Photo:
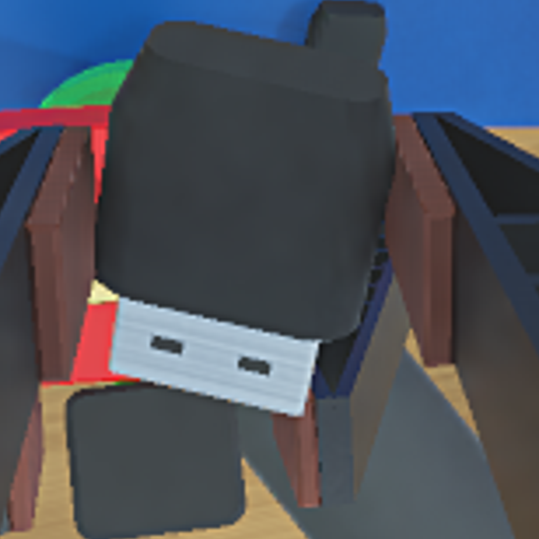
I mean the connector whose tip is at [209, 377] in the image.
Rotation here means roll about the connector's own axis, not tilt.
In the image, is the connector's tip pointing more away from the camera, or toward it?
away
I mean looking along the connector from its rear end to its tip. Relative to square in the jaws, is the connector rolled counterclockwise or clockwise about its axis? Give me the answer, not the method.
clockwise
